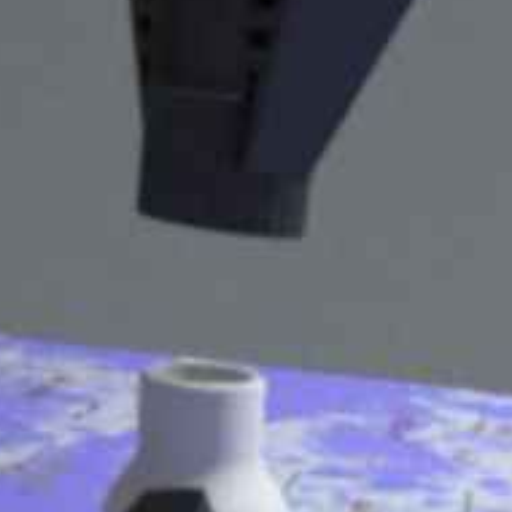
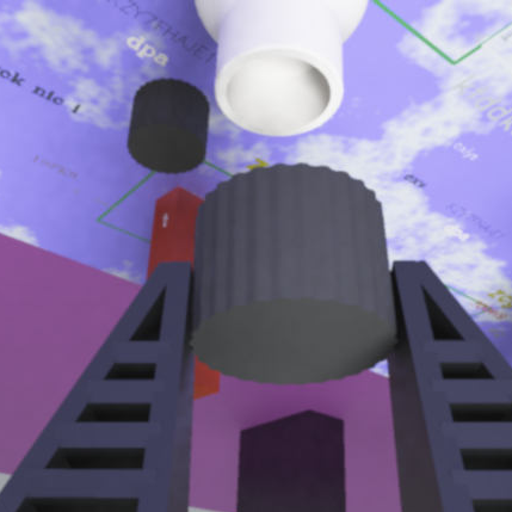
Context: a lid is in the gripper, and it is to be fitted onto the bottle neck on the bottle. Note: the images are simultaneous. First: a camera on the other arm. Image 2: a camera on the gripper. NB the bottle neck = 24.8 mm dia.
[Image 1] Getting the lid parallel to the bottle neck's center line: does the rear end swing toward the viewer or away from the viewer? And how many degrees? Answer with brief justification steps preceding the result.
If it were straight, the lid would be seen about 85° from end-on
It's seen about 84° from end-on
Its rear end leans 85 - 84 = 1° toward the viewer, so its leading end points away from the viewer
Final answer: Away, 1°
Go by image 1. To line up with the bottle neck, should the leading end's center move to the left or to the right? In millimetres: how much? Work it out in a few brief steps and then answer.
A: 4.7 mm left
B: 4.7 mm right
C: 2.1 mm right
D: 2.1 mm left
Leading end at [221, 224], bottle neck at [203, 373]
Gap along the axis ≈ 30.0 mm
Pushed straight on, it lands at [214, 376]
Its miss has a component of 11.0 px to the right
Scale that way ≈ 5.12 px/mm
Offset = 11.0 / 5.12 = 2.1 mm
Final answer: D
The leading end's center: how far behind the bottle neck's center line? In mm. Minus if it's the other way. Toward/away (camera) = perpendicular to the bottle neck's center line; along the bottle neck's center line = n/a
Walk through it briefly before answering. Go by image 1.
Image 1: leading end at [221, 224], bottle neck at [203, 373]
Image 2: leading end at [288, 223], bottle neck at [278, 95]
Let g be the gap along the axis, d the offset away from image 1's camera, and s the offset to the right in image 1
s ≈ 2.1 mm
In image 1 it looks 29.2 mm out along the axis: 0.98 g + 0.19 d = 29.2
In image 2 it looks 2.4 mm across the axis (right is positive): -0.89 d + 0.46 s = 2.4
Solving: g = 30.1 mm, d = -1.6 mm
Final answer: -1.6
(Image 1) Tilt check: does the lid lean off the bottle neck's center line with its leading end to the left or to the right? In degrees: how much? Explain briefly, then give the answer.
Leading end at [221, 224]
20 mm back along its center line: [231, 117]
If it were straight, that would be at [226, 117]
The difference has a component of 5.2 px to the right
At about 5.43 px/mm, that's 5.2 / 5.43 = 1.0 mm
Its rear end leans asin(1.0 / 20) = 3° that way, so its leading end points to the left
Final answer: Left, 3°
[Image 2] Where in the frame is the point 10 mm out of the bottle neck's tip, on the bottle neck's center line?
[277, 136]
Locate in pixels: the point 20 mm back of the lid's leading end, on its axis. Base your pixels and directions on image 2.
[292, 327]
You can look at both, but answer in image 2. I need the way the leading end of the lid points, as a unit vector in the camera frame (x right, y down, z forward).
[0.01, -0.87, 0.49]
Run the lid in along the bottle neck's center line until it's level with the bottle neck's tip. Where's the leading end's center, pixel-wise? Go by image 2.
[290, 91]
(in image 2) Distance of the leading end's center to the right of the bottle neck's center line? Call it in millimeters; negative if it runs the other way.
+2.4
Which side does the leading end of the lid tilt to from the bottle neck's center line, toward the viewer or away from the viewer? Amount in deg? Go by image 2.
Away, 2°
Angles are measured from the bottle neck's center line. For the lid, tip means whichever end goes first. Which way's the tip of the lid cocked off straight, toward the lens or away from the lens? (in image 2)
Away
